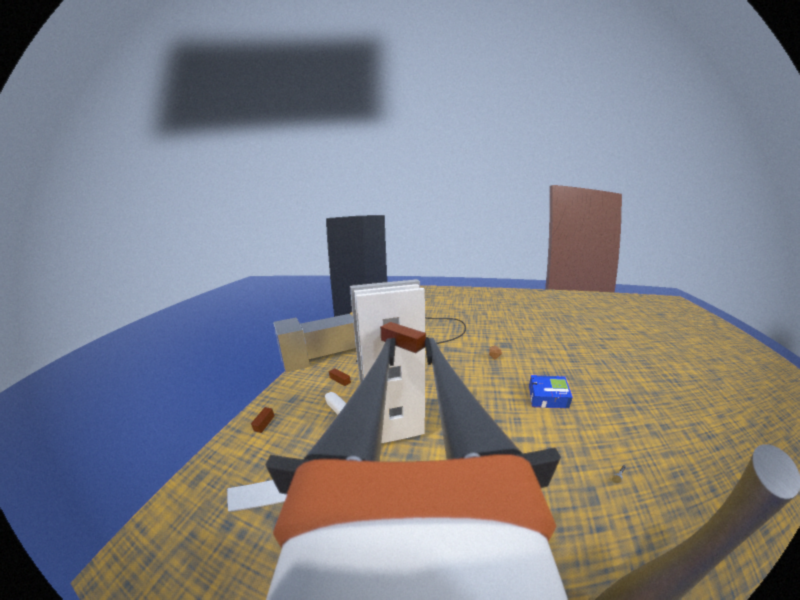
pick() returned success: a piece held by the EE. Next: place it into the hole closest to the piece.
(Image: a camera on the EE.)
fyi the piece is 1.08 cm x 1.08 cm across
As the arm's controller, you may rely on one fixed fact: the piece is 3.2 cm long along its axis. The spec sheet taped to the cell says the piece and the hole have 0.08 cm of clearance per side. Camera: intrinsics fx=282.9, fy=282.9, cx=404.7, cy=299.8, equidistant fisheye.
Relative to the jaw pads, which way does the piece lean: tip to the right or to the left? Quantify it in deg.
Left, 51°
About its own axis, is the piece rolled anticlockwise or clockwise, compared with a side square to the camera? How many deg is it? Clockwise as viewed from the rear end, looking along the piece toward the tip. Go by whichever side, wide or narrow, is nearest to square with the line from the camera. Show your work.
Across its tip, its midline runs from [384, 324] to [385, 337]
Square to the camera, that would run from [387, 324] to [383, 337]
So it's rolled about 32° anticlockwise
Answer: Anticlockwise, 32°
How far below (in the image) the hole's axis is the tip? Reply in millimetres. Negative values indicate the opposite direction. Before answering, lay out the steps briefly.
Tip at [385, 330], hole at [391, 326]
Gap along the axis ≈ 5.6 mm
Pushed straight in, it lands at [383, 328]
Its miss has a component of 1.0 px toward the bottom of the picture
Scale that way ≈ 1.27 px/mm
Offset = 1.0 / 1.27 = 0.8 mm
Answer: 0.8
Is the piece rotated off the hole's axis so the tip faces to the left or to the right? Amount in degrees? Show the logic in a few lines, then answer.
Tip at [385, 330]
30 mm back along its center line: [419, 342]
If it were straight, that would be at [396, 348]
The difference has a component of 25.5 px to the right
At about 1.53 px/mm, that's 25.5 / 1.53 = 16.7 mm
Its rear end leans asin(16.7 / 30) = 34° that way, so its tip points to the left
Answer: Left, 34°
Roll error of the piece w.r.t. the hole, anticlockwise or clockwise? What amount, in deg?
0°
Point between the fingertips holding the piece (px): [410, 341]
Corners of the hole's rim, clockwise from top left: [382, 319], [399, 317], [399, 332], [383, 335]
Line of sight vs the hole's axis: 25°
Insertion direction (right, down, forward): [-0.29, -0.27, 0.92]
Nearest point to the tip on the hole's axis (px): [393, 329]
